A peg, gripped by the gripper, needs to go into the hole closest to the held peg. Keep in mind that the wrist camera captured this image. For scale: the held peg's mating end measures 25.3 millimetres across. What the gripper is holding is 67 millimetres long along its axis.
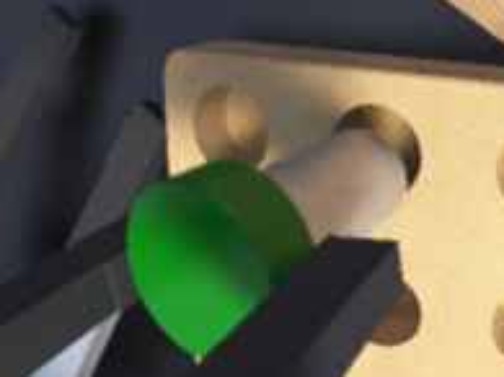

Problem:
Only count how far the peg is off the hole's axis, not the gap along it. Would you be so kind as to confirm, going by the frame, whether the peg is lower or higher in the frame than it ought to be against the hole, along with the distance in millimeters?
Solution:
Lower, 5.6 mm
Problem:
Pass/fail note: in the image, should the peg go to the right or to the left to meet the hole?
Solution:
To the right
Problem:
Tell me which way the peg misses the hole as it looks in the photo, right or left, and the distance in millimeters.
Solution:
Left, 3.0 millimeters
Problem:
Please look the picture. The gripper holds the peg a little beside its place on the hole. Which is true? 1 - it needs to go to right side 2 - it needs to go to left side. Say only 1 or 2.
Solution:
1
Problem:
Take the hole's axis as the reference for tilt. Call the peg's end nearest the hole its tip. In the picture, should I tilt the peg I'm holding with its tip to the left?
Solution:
Yes
